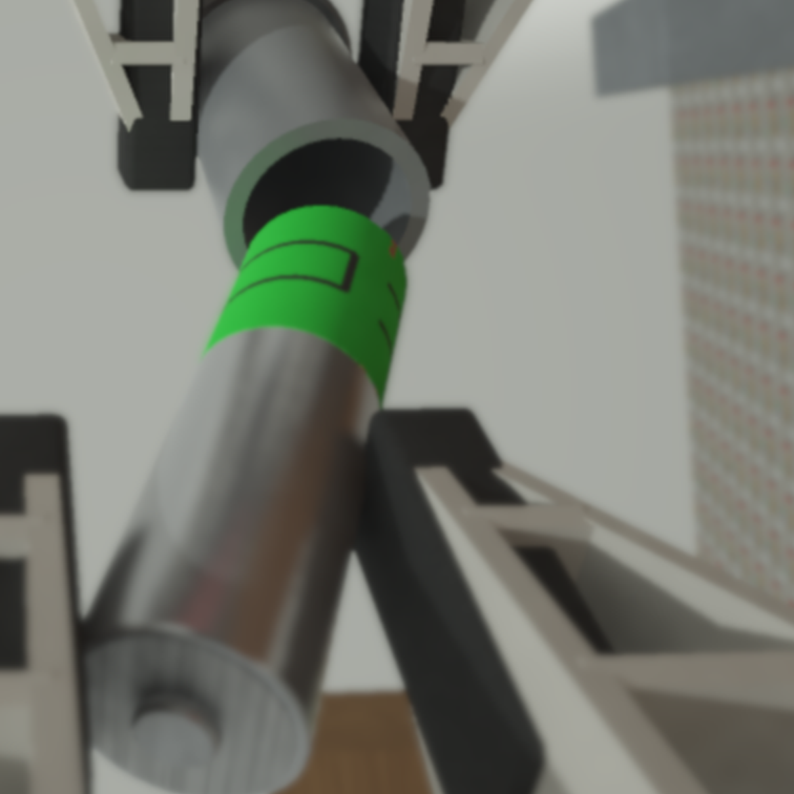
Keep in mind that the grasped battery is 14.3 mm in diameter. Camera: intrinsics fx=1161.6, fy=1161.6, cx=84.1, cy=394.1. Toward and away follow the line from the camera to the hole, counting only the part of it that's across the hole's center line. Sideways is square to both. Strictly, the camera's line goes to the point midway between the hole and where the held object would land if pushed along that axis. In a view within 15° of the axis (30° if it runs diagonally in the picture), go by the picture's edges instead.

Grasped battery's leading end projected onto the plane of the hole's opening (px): (317, 261)
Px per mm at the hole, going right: 11.8
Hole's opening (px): (326, 217)

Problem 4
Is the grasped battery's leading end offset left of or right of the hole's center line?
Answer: Left

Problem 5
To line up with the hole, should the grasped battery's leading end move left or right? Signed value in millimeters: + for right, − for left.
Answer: 2.3
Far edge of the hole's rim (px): (354, 281)

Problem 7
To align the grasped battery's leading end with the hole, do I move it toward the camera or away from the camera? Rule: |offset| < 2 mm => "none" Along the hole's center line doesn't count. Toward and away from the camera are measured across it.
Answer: Toward

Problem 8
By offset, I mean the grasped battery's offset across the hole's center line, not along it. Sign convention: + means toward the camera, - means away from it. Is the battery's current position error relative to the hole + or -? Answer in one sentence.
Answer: The error is -.
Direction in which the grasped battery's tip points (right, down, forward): [0.32, -0.57, 0.76]
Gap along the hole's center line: 3.0 mm
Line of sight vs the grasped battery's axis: 31°
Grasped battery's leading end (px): (325, 278)
